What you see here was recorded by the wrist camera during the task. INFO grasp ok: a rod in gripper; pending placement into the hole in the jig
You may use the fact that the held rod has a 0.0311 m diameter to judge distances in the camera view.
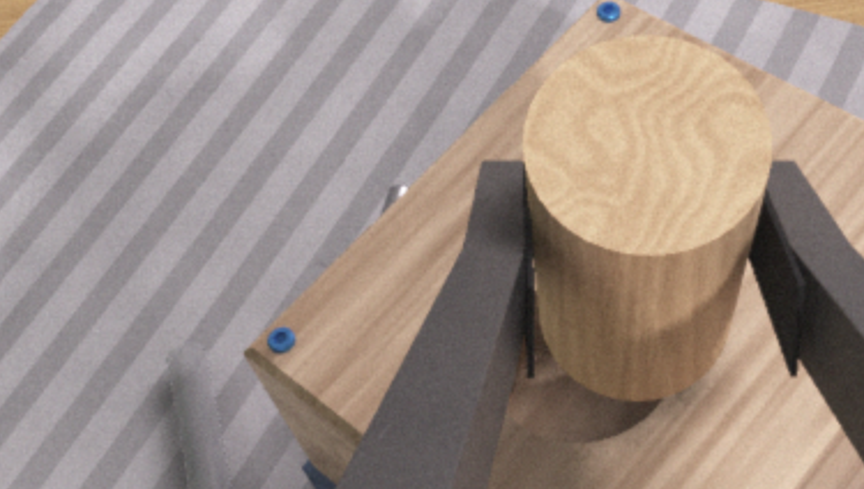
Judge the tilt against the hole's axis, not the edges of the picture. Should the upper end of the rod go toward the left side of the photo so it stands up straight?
Yes
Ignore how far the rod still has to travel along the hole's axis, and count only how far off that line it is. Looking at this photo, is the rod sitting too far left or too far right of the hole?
It's sitting too far right.
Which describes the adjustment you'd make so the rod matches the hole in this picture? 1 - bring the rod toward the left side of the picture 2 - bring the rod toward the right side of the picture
1
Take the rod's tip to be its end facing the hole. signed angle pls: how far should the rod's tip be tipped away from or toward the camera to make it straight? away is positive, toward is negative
-11°
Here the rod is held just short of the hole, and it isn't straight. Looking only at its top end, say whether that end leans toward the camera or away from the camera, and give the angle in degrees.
Toward the camera, 11°
